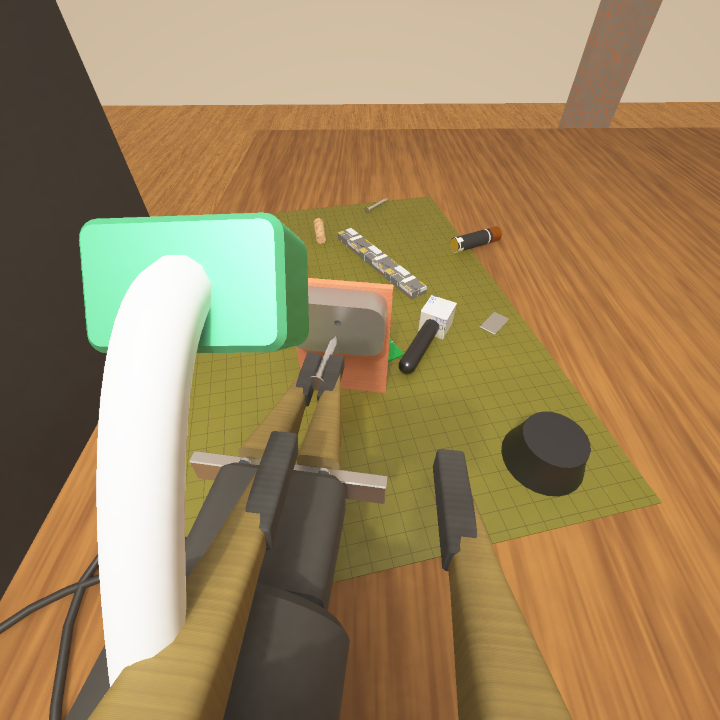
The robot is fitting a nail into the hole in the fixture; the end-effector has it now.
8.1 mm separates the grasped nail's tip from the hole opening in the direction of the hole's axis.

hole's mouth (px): (337, 323)
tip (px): (335, 337)
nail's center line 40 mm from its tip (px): (319, 374)
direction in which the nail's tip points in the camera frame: [0.17, -0.58, 0.80]
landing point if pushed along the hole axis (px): (337, 328)
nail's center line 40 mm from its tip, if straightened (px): (322, 385)
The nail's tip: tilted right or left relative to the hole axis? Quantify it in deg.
right, 5 degrees
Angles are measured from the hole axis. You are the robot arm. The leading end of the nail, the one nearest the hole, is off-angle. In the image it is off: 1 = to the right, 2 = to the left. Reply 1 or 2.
1
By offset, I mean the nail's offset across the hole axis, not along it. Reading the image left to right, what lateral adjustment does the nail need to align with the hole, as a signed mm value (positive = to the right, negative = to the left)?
-1.0 mm
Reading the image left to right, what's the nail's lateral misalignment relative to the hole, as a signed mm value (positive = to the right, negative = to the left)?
+1.0 mm
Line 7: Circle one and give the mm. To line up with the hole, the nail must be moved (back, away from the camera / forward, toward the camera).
Forward, toward the camera, 4.6 mm
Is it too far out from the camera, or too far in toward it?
Too far out from the camera, 4.6 mm.
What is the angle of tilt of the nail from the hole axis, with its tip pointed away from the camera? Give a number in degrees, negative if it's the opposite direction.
11
